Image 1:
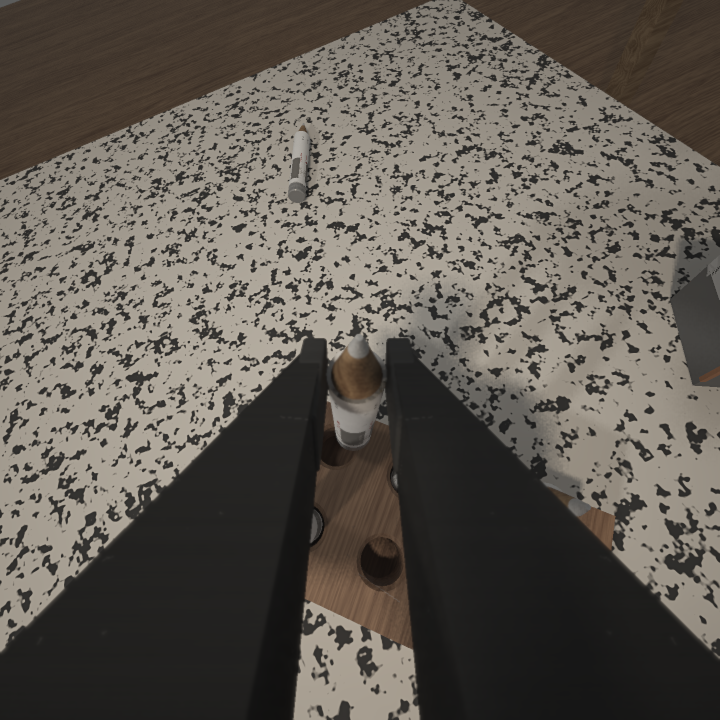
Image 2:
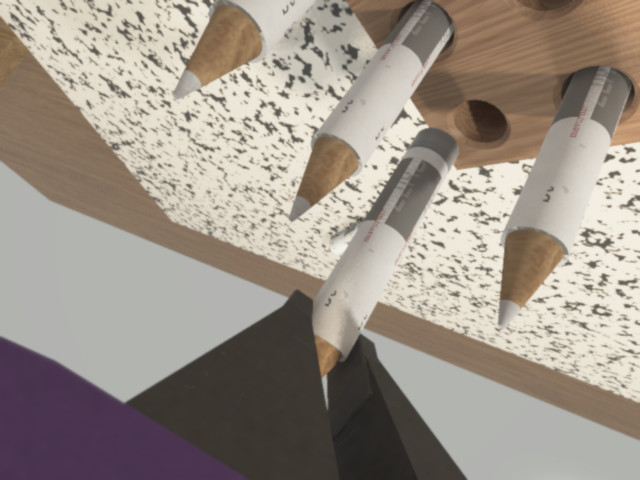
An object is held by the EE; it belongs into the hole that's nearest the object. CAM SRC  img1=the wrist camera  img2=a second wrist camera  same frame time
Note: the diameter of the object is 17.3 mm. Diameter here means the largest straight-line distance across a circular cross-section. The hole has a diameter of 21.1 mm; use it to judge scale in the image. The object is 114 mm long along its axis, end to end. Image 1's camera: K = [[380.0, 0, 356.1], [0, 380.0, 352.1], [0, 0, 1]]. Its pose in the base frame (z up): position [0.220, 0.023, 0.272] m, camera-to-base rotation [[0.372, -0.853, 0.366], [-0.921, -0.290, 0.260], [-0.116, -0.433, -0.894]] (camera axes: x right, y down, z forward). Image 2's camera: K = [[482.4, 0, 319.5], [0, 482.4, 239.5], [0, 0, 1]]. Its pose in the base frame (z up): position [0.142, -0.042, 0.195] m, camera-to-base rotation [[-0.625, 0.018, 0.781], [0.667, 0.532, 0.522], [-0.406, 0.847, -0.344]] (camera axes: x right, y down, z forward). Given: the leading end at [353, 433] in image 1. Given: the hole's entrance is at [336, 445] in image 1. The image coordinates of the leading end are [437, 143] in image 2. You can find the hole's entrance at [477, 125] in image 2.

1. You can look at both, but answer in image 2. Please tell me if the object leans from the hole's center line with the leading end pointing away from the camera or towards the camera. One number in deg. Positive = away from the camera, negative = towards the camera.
0
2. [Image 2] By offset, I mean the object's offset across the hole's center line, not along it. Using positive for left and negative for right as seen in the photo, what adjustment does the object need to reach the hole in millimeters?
-10 mm
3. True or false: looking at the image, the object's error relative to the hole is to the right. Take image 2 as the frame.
False
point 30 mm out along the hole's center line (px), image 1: [334, 435]
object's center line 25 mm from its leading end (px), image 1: [354, 422]
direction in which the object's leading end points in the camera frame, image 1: [-0.02, 0.39, 0.92]
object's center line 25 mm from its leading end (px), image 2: [409, 191]
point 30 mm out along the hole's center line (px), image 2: [447, 180]
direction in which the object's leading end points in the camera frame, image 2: [0.50, -0.76, 0.42]
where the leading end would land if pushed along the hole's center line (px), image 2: [454, 114]
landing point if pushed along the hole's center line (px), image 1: [353, 439]
